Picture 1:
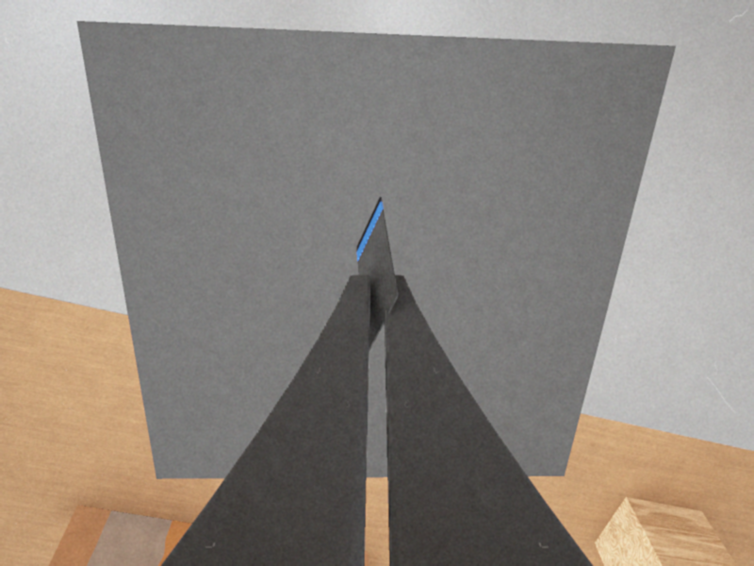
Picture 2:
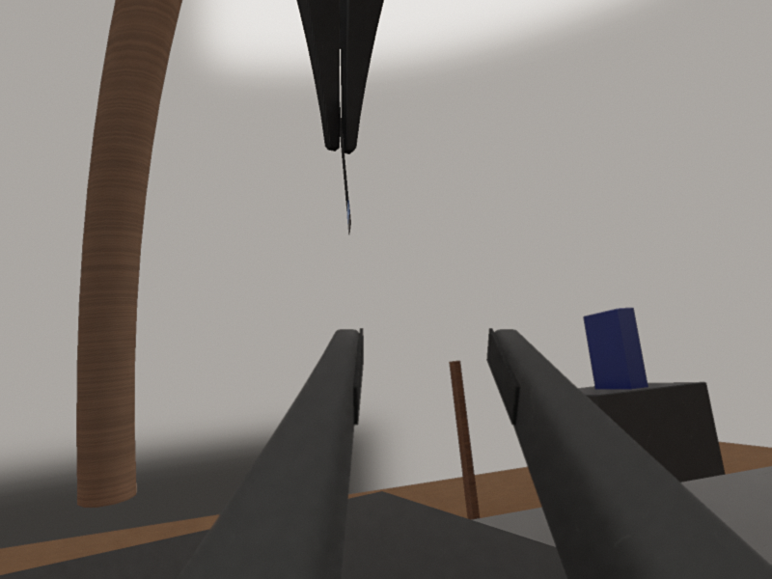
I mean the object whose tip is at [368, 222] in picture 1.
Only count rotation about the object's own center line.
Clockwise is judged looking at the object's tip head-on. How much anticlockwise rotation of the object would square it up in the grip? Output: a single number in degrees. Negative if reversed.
-24

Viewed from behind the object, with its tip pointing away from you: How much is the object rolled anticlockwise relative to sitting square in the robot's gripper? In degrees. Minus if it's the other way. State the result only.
-24

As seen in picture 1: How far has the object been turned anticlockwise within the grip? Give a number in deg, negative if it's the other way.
-24

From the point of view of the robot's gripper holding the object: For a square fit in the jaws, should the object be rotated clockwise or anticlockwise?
anticlockwise
